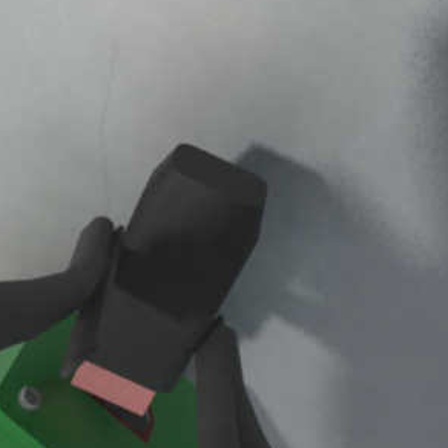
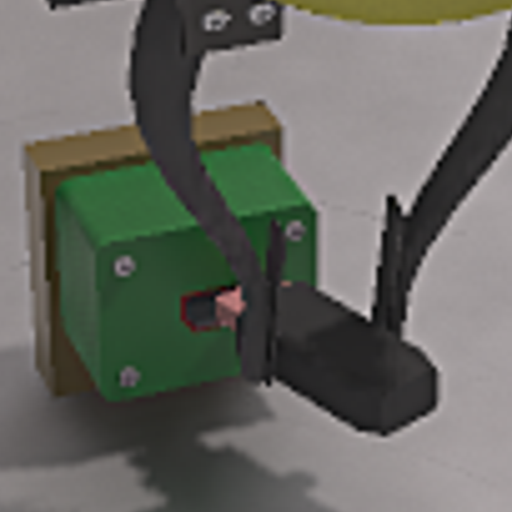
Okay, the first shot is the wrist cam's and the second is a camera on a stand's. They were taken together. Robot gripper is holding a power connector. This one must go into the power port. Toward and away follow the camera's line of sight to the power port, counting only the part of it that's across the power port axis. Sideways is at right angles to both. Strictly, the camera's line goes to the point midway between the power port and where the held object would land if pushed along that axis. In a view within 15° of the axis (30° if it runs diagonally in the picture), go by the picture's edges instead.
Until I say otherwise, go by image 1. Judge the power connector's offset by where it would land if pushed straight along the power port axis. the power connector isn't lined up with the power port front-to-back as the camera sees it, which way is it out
forward, toward the camera

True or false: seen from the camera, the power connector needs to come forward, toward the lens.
False

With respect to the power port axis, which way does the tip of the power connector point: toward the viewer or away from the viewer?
Away

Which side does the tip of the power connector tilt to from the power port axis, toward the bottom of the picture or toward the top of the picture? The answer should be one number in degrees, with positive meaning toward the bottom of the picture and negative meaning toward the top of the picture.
19
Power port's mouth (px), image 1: [121, 398]
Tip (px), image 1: [111, 386]
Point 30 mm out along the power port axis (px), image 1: [234, 316]
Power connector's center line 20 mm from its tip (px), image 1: [151, 308]
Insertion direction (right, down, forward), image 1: [-0.67, 0.59, 0.45]
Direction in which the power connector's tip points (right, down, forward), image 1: [-0.38, 0.79, 0.49]
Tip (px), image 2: [242, 301]
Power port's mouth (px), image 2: [220, 307]
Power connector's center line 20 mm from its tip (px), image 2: [308, 341]
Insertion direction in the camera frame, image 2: [-0.43, -0.47, 0.77]
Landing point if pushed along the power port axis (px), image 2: [237, 294]
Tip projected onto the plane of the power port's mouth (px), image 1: [103, 393]

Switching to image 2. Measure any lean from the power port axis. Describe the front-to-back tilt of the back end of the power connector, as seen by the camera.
Leaning away from the camera
